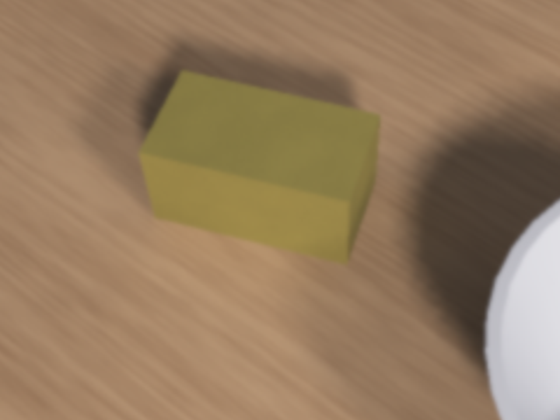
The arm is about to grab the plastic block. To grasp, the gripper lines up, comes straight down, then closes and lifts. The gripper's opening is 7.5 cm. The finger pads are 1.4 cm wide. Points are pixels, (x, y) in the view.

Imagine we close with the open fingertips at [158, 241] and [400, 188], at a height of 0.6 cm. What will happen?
It slips out as the fingers close.
